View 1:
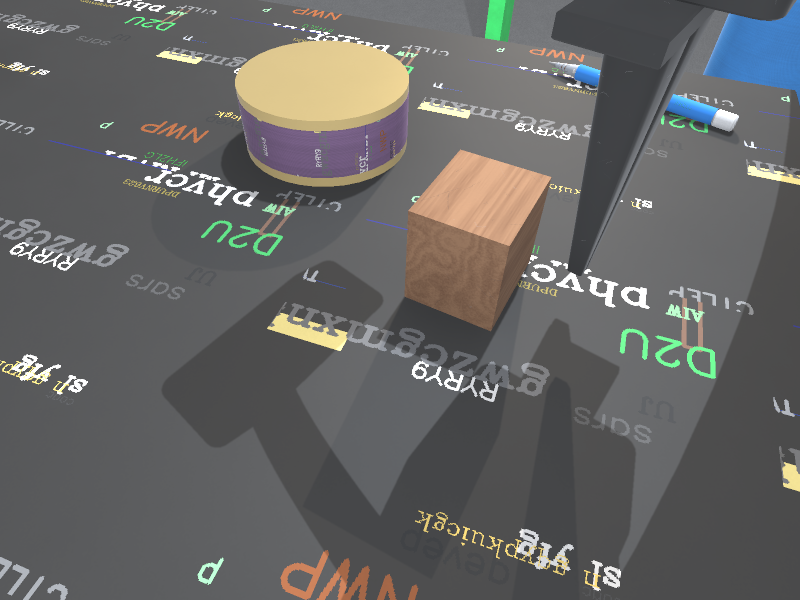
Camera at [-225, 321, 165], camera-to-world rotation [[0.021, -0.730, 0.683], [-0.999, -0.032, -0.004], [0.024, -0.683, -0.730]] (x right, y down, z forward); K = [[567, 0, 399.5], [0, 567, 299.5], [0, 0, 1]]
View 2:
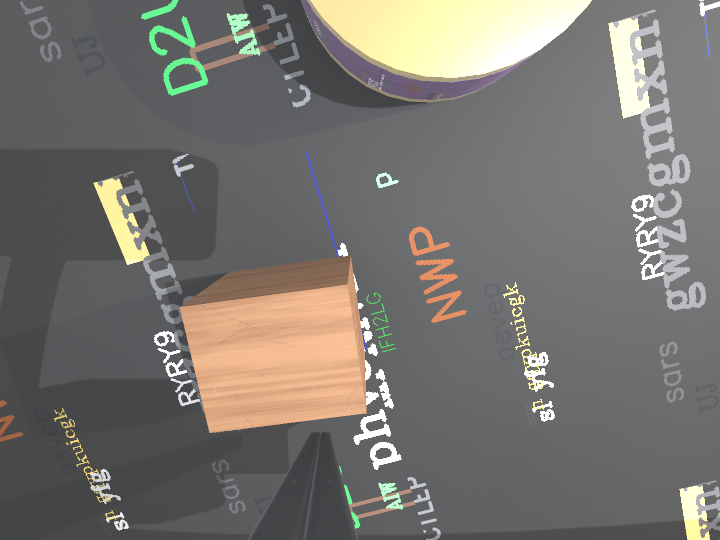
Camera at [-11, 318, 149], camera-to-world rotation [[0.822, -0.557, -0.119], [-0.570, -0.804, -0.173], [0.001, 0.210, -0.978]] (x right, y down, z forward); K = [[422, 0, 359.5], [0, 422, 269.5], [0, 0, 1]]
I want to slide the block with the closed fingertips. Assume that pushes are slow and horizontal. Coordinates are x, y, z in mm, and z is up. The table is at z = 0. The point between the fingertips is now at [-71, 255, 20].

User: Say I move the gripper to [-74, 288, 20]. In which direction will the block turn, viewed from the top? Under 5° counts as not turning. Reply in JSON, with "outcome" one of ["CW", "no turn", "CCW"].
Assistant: {"outcome": "CW"}
